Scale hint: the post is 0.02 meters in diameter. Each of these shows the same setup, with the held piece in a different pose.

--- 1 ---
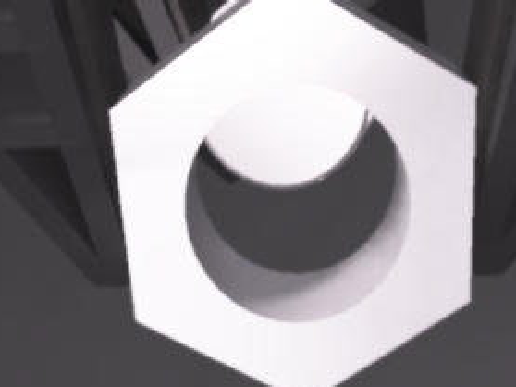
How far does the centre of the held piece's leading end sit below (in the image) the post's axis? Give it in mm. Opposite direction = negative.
7
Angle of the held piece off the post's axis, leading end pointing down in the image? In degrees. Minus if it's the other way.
0
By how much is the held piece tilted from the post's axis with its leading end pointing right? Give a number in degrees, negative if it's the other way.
-6
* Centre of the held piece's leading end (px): (296, 171)
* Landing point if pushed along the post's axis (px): (301, 161)

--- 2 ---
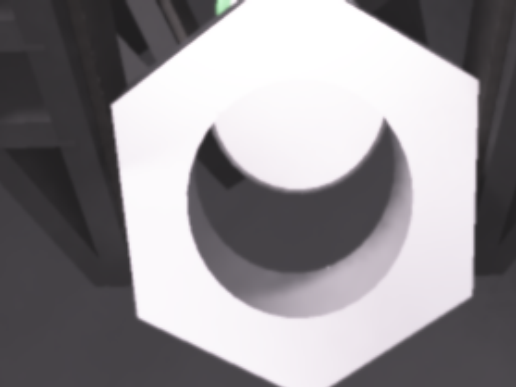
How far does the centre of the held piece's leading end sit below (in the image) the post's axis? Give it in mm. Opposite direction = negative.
7
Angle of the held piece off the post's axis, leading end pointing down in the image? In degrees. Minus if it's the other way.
1
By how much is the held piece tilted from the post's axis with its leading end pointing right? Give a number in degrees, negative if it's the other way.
-1
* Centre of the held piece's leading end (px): (294, 171)
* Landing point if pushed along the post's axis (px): (294, 165)
